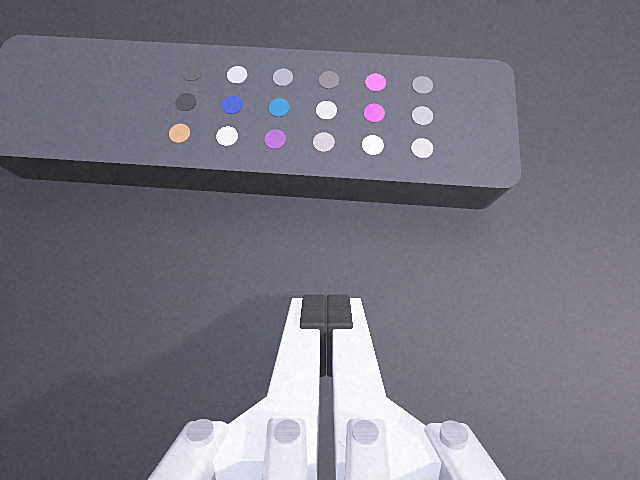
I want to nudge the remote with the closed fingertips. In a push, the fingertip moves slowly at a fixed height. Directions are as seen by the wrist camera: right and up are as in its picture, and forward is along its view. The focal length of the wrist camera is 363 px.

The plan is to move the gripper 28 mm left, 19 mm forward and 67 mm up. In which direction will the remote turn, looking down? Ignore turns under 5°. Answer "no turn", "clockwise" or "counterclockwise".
no turn

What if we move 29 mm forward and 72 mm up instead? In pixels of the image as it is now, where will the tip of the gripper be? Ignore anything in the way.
[324, 113]
